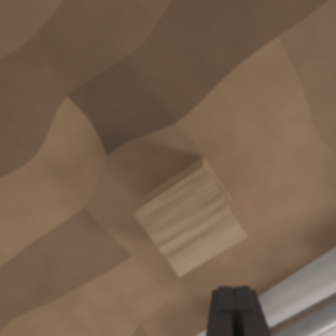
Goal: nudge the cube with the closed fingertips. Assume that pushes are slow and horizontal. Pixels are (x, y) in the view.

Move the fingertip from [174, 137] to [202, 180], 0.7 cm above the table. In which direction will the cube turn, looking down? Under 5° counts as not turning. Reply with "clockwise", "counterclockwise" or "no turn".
clockwise
